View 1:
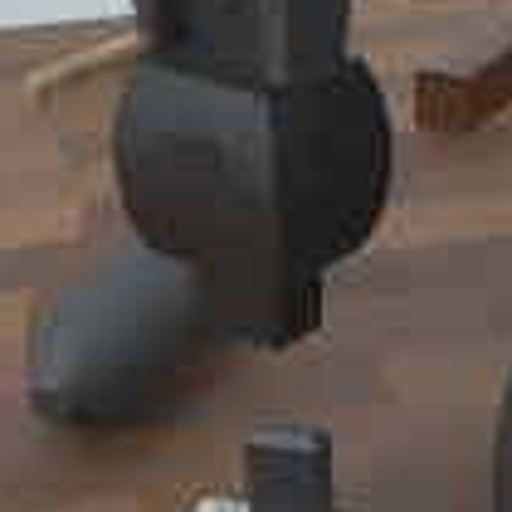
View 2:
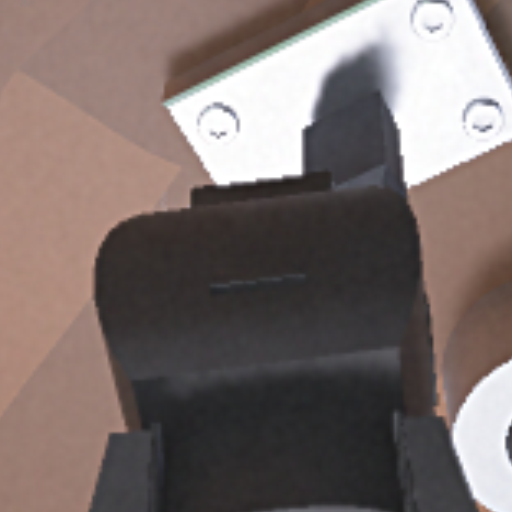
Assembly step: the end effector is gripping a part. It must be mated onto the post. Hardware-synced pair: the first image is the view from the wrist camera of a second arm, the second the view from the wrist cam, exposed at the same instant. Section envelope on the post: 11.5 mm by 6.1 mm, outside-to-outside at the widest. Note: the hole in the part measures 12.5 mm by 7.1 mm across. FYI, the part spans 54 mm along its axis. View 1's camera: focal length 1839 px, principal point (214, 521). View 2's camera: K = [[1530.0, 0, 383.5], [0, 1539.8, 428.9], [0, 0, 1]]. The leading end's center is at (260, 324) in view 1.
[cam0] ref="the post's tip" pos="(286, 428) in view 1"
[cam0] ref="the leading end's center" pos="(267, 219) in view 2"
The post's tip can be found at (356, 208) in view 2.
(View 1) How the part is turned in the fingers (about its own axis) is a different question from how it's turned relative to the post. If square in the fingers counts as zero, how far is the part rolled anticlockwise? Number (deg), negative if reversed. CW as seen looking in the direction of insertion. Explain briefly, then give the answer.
Across its leading end, its midline runs from (221, 309) to (301, 340)
Square in the fingers, that would run from (224, 308) to (298, 342)
So it's rolled about 5° anticlockwise
Final answer: 5
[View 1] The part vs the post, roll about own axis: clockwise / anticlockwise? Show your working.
Across its leading end, its midline runs from (221, 309) to (301, 340)
Matched to the post, that would run from (210, 318) to (311, 331)
So it's rolled about 21° clockwise
Final answer: Clockwise
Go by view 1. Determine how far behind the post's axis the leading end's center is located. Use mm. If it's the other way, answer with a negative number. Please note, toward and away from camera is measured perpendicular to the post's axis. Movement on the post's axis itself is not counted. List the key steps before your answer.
View 1: leading end at (260, 324), post at (286, 428)
View 2: leading end at (267, 219), post at (356, 208)
Let g be the gap along the axis, d the offset away from view 1's camera, and s the offset to the right in view 1
s ≈ -2.8 mm
In view 1 it looks 15.7 mm out along the axis: 0.88 g + 0.48 d = 15.7
In view 2 it looks 0.5 mm out along the axis: 0.49 g - 0.61 d - 0.62 s = 0.5
Solving: g = 11.6 mm, d = 11.4 mm
Final answer: 11.4
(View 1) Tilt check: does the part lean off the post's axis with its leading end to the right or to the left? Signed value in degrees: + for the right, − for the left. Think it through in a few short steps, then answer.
Leading end at (260, 324)
30 mm back along its center line: (251, 136)
If it were straight, that would be at (247, 133)
The difference has a component of 3.4 px to the right
At about 7.07 px/mm, that's 3.4 / 7.07 = 0.5 mm
Its rear end leans asin(0.5 / 30) = 1° that way, so its leading end points to the left
Final answer: -1
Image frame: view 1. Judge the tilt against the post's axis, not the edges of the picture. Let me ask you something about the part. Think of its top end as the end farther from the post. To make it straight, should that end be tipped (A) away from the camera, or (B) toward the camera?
A
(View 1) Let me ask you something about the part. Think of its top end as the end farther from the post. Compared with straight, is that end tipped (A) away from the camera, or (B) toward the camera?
B
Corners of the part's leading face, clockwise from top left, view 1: (197, 323), (244, 296), (324, 326), (277, 354)
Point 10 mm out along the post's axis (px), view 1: (282, 368)
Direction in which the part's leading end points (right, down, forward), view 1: [0.06, 0.83, 0.56]
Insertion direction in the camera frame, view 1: [0.07, 0.85, 0.53]
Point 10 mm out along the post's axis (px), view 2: (358, 251)
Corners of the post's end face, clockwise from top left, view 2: (319, 213), (381, 184), (392, 204), (331, 232)
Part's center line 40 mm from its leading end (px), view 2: (278, 439)
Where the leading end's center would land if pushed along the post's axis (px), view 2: (268, 170)
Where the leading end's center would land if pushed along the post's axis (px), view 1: (265, 393)
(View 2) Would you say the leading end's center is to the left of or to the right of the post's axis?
Left
